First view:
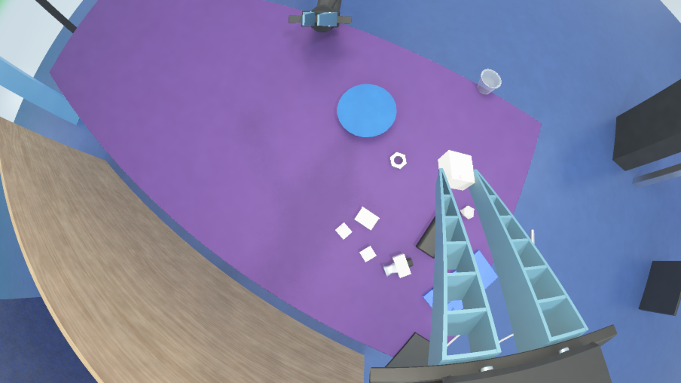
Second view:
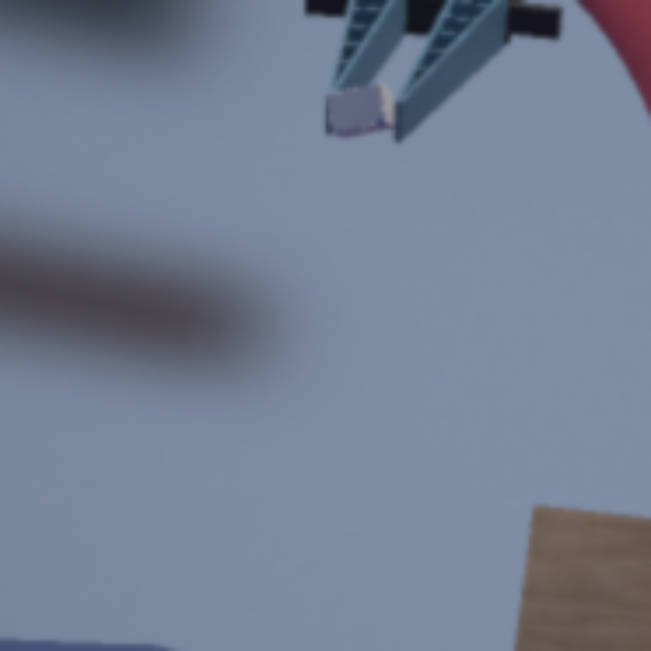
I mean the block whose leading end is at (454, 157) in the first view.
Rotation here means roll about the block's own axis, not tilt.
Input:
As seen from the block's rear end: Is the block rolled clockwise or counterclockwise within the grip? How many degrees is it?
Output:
18 deg clockwise
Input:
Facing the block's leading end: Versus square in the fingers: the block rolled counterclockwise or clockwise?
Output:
counterclockwise
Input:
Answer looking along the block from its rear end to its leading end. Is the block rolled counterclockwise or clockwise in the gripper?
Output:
clockwise
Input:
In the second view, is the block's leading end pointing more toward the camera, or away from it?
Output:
toward
